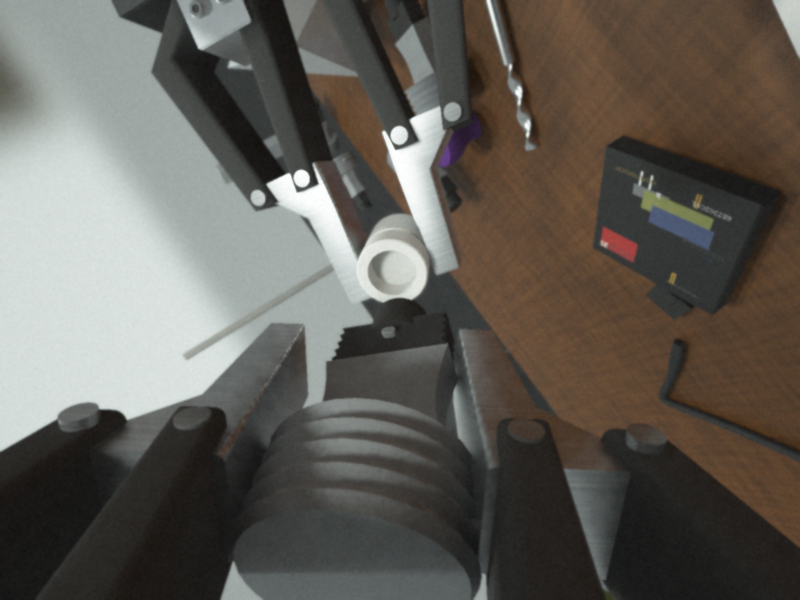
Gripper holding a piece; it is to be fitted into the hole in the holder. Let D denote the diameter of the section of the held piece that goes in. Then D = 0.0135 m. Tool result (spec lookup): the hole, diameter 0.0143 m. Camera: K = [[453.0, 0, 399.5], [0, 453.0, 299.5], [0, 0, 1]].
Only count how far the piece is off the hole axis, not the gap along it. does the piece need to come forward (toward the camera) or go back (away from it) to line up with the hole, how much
forward, 1.2 mm

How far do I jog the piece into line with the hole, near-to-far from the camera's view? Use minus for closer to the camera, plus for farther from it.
-1.2 mm

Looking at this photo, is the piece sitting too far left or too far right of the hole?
It's sitting too far right.

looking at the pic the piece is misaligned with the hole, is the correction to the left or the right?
to the left

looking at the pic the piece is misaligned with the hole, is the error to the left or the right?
to the right

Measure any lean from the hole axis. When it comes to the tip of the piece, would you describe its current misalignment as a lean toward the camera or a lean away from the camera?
Toward
